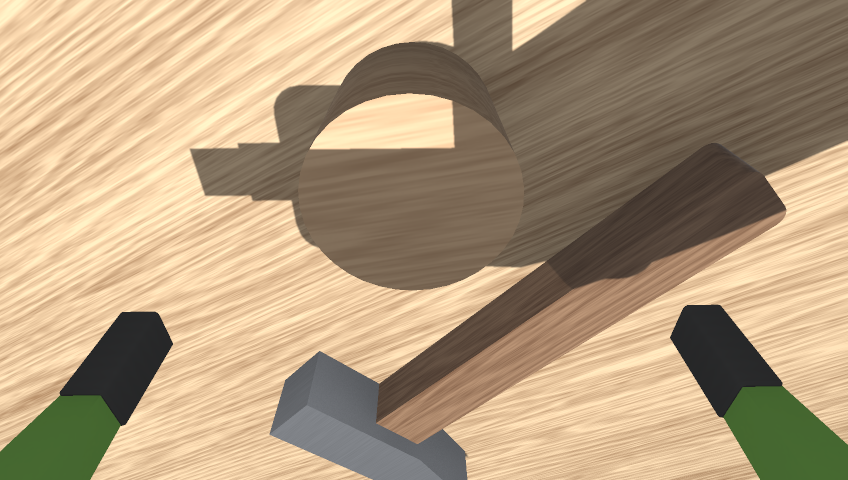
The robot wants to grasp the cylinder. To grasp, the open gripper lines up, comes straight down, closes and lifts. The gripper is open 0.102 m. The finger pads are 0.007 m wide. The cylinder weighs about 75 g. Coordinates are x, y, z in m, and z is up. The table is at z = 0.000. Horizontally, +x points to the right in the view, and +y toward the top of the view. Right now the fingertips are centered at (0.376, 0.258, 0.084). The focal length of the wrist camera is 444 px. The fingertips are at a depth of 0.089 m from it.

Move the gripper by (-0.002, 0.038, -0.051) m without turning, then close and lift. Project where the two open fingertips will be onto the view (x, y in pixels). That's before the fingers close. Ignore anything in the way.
(204, 65) and (618, 61)

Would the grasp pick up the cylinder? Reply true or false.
false
